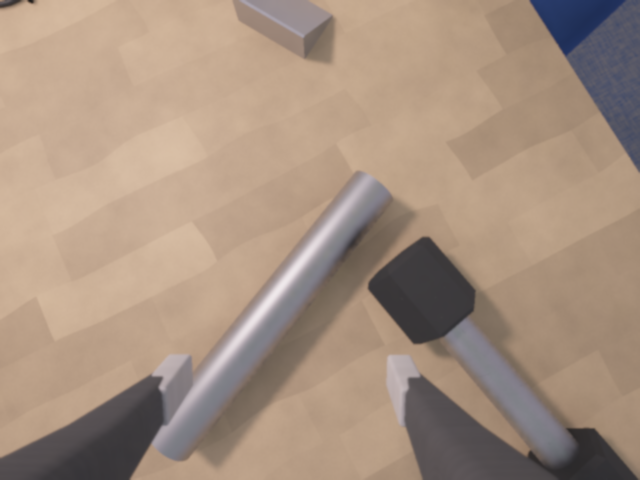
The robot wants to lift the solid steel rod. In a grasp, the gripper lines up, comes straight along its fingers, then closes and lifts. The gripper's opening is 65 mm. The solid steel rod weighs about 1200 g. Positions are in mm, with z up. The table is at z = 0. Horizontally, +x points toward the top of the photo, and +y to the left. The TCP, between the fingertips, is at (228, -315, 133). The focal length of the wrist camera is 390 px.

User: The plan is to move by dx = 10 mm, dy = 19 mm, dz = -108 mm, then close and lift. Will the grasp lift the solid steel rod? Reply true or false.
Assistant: false

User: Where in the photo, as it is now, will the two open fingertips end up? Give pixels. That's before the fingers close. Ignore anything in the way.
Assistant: (219, 315) and (325, 316)

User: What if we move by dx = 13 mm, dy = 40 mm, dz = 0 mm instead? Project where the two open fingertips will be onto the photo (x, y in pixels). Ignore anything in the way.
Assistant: (75, 332) and (266, 332)

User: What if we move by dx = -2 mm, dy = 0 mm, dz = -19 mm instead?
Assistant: (209, 365) and (378, 365)

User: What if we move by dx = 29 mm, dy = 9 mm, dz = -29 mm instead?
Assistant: (196, 283) and (351, 284)

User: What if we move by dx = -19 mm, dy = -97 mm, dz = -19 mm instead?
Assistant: (463, 411) and (635, 411)

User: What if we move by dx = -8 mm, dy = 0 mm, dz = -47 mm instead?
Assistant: (226, 365) and (369, 365)

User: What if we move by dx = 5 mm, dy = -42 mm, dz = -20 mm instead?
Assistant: (319, 345) and (486, 345)

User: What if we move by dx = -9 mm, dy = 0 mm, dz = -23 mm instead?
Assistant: (211, 380) and (377, 380)

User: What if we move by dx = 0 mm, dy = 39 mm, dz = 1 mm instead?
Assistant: (76, 369) and (270, 370)
